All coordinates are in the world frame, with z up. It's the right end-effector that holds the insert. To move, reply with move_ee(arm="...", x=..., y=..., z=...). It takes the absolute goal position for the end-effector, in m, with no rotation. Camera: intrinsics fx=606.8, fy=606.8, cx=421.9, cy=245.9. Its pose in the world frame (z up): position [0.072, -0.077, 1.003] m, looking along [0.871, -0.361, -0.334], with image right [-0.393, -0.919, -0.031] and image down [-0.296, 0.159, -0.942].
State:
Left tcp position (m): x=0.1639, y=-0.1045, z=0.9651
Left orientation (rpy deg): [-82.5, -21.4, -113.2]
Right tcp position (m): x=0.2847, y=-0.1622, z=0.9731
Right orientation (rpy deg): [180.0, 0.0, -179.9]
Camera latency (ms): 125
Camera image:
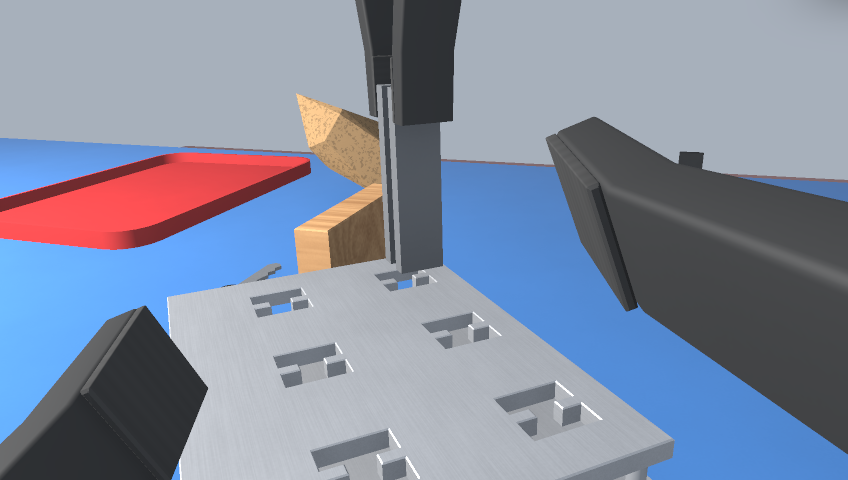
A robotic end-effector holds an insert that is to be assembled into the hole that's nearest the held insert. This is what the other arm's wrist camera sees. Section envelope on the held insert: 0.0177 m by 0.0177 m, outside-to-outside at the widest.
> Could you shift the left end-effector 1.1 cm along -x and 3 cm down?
move_ee(arm="left", x=0.1529, y=-0.1045, z=0.9351)
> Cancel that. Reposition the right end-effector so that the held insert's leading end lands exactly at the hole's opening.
move_ee(arm="right", x=0.2857, y=-0.1584, z=0.9669)
